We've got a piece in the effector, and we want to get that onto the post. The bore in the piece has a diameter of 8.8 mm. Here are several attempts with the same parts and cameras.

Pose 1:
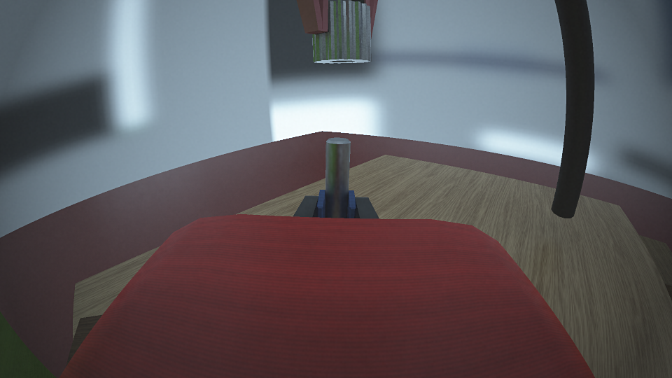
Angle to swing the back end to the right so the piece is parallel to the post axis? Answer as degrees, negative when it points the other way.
3

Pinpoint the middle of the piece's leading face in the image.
(342, 61)

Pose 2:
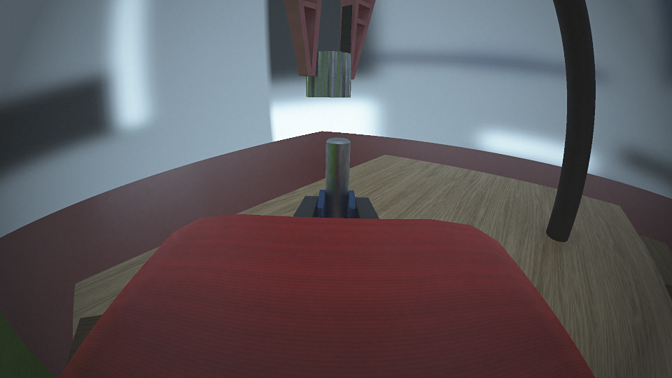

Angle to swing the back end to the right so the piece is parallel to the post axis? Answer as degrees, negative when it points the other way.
0

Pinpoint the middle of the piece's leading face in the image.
(328, 96)

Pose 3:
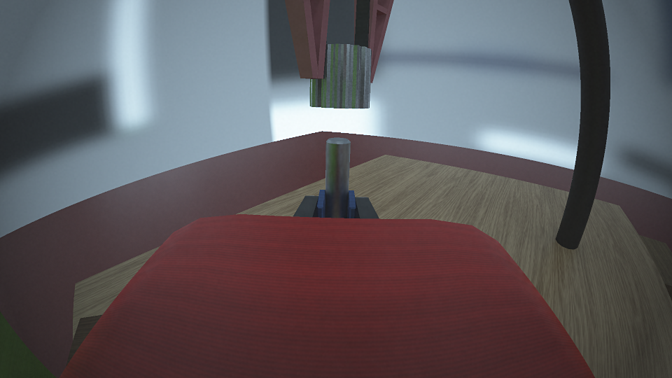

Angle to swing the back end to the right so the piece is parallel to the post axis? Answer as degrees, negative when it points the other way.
0

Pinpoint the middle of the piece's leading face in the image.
(339, 106)

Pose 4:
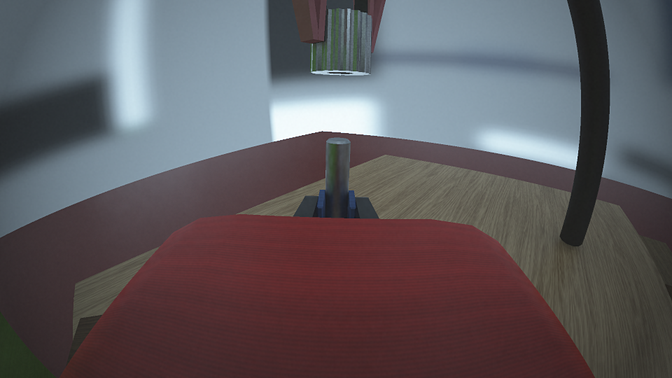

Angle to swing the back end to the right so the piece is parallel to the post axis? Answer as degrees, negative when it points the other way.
0

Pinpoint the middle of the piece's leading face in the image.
(340, 73)
